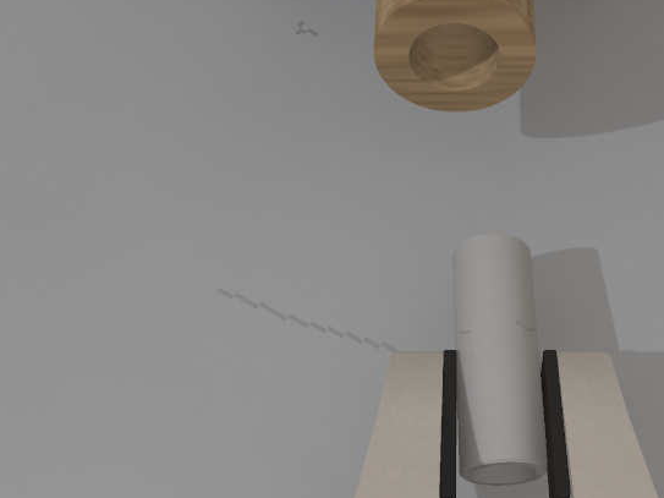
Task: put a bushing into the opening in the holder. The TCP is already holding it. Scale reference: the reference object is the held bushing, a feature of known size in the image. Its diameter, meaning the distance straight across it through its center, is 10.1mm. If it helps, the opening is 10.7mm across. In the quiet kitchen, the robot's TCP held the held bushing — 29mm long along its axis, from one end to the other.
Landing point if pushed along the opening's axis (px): (490, 137)
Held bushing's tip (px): (491, 256)
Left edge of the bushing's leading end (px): (452, 258)
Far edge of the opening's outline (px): (456, 90)
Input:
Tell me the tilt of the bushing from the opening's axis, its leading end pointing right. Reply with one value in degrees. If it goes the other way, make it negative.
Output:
-2
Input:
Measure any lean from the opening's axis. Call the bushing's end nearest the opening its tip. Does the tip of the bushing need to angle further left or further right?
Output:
Further right
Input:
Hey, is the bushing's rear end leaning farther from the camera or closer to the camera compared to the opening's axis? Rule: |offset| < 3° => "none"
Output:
Closer
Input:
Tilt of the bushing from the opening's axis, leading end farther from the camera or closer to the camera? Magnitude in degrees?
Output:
Farther, 6°
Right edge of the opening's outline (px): (500, 58)
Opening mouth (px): (454, 58)
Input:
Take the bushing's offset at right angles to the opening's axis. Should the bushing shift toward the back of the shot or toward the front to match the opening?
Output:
Toward the front
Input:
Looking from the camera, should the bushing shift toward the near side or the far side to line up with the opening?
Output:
Near side
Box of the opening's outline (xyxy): [409, 23, 500, 90]
